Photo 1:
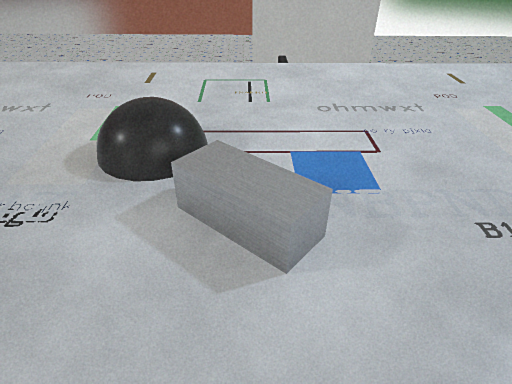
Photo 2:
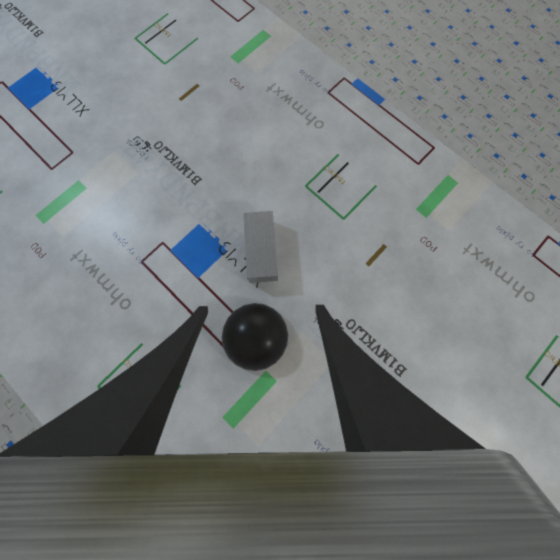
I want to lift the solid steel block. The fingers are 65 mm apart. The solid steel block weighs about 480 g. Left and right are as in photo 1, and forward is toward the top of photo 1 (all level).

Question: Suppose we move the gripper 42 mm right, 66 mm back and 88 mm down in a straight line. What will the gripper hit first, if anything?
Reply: Nothing
